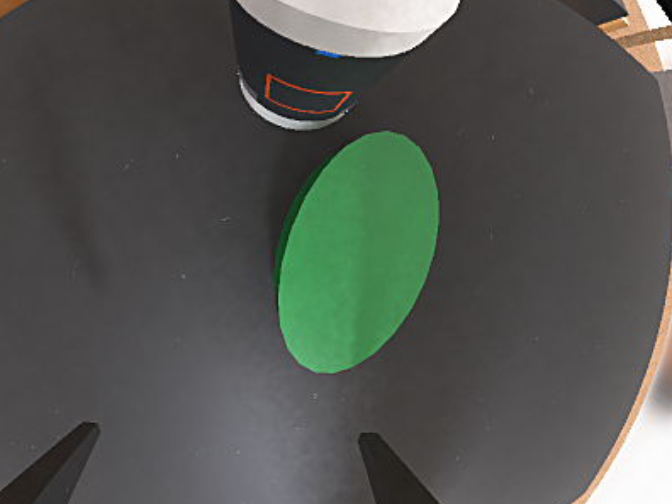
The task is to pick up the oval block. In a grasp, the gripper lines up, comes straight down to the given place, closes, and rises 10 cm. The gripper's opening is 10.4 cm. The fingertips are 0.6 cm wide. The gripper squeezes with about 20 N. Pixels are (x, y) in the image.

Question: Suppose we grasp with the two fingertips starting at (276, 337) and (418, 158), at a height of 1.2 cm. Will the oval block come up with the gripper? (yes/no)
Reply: yes
